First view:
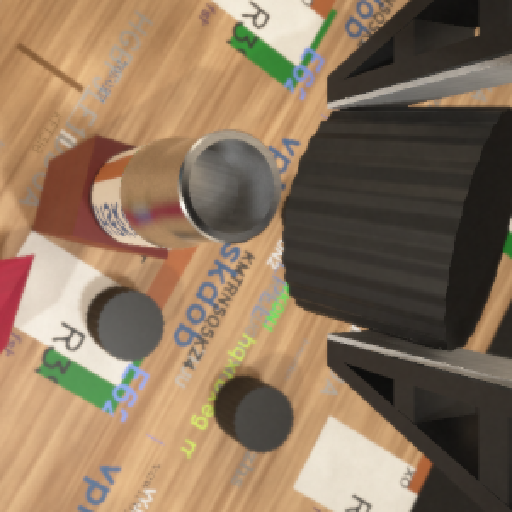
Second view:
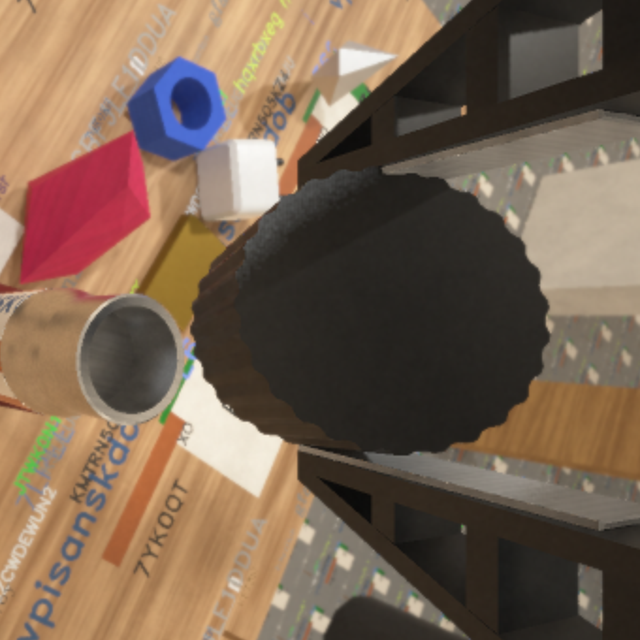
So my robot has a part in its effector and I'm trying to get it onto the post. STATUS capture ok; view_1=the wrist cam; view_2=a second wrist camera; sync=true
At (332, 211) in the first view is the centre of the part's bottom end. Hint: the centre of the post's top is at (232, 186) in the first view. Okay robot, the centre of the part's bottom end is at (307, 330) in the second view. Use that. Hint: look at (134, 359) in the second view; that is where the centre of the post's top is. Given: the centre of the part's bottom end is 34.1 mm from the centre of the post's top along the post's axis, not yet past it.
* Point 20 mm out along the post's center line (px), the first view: (293, 179)
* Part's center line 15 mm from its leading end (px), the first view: (449, 228)
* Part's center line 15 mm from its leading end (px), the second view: (367, 310)
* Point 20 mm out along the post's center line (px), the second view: (211, 367)
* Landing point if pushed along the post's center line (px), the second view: (150, 327)
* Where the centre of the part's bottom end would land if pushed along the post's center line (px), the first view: (216, 214)

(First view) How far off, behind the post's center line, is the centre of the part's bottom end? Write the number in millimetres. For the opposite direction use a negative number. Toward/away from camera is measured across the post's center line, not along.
-4.4

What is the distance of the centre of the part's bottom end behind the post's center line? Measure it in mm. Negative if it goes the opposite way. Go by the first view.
-4.4

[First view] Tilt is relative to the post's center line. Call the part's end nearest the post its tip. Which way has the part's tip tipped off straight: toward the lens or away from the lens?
Toward the lens, by 27°.

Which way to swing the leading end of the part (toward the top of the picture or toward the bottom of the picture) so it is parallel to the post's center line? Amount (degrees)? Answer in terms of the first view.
Down, 12 degrees

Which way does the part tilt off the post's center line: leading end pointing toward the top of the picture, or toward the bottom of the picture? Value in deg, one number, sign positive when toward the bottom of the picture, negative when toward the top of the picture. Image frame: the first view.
-12
